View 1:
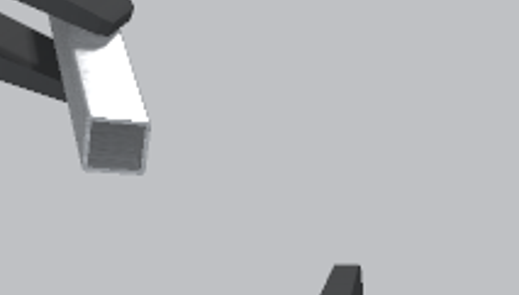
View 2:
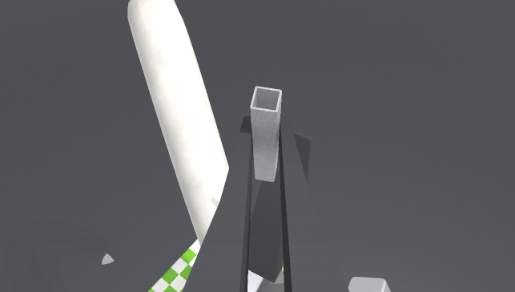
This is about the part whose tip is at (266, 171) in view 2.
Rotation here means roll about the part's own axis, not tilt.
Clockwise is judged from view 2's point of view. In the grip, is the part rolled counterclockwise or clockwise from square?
clockwise

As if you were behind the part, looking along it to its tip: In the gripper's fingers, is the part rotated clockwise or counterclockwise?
clockwise

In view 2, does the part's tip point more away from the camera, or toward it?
away
